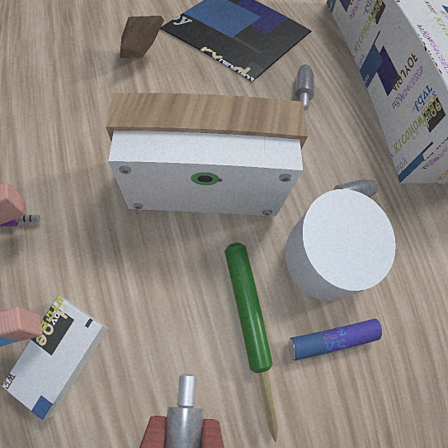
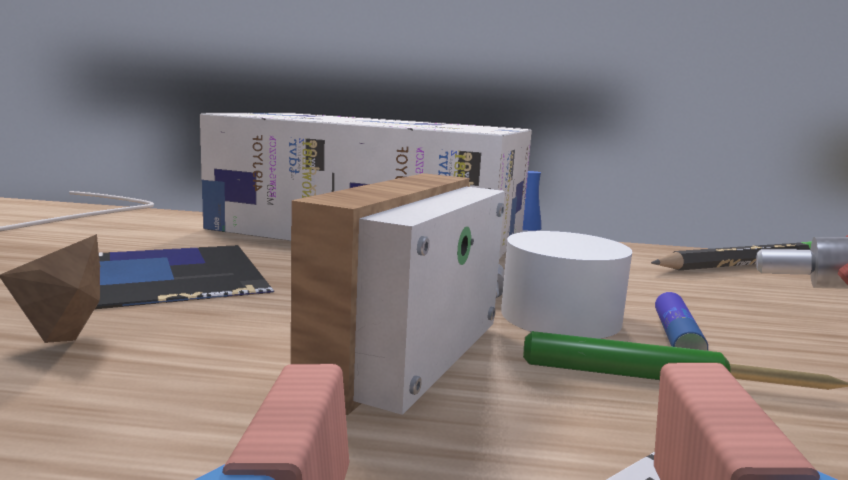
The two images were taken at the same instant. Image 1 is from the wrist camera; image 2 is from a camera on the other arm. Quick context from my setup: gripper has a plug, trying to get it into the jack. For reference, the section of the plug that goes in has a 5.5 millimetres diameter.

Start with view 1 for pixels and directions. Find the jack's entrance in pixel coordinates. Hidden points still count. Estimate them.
[205, 178]
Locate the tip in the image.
[188, 373]
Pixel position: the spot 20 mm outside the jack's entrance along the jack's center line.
[203, 227]
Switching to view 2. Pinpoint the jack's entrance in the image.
[464, 245]
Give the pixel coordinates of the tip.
[757, 261]
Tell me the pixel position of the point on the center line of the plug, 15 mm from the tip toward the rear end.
[835, 262]
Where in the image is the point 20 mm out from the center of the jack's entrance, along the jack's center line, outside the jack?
[534, 256]
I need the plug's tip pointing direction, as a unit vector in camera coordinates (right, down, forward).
[-0.91, -0.01, 0.42]
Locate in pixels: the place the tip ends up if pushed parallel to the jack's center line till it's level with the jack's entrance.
[463, 221]
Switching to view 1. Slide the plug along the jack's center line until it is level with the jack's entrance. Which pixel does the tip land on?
[199, 169]
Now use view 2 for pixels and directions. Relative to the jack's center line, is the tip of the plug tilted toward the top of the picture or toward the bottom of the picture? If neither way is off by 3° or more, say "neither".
down
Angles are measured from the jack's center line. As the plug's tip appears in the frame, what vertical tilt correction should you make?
Tip tilted up
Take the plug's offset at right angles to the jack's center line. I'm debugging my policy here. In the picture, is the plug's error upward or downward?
Upward
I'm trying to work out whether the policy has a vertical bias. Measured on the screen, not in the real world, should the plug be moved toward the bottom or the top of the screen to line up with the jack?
Bottom
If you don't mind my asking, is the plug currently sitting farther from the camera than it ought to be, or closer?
closer
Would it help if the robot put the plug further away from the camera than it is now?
Yes
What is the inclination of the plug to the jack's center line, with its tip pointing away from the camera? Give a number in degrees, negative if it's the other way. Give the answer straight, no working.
2
